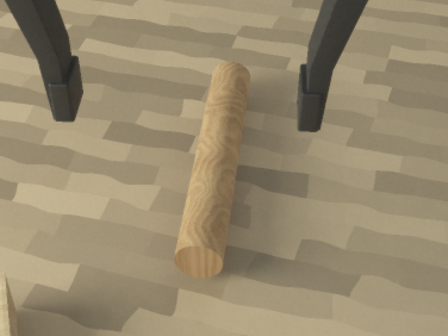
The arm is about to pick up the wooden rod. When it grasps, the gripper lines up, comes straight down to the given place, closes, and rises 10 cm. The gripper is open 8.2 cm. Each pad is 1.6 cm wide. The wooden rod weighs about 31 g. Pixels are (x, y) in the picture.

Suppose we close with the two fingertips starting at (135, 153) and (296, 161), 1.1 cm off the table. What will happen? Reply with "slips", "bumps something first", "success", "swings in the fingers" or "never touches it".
success
